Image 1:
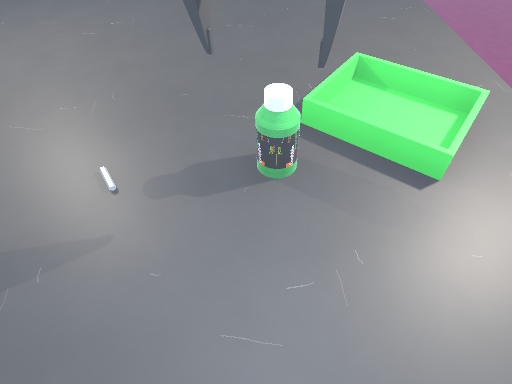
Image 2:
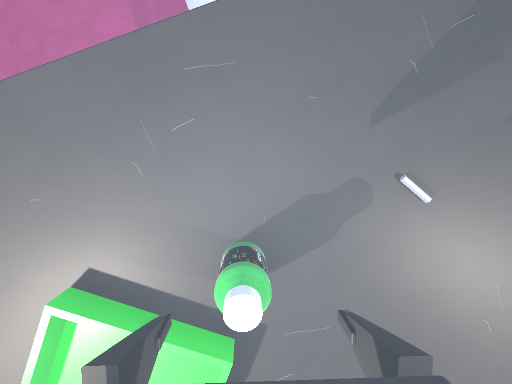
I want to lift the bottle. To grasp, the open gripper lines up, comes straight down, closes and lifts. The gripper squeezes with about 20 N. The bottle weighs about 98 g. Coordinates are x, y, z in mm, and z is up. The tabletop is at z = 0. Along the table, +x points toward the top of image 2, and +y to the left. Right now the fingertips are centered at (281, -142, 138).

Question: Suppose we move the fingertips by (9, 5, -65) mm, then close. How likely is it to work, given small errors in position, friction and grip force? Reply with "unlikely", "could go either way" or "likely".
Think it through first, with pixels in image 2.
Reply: Open fingertips: (186, 261) and (303, 259)
Their height above the table: 74 mm
Way in: clear.
Between the pads: nothing. They close 8 mm to the side of it.
Answer: unlikely

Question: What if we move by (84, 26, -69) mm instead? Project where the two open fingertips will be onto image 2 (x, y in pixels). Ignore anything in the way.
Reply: (157, 163) and (277, 162)

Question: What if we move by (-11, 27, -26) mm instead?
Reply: (140, 313) and (282, 310)

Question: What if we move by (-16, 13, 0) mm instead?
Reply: (147, 346) and (312, 342)

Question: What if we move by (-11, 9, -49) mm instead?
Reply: (177, 295) and (302, 292)
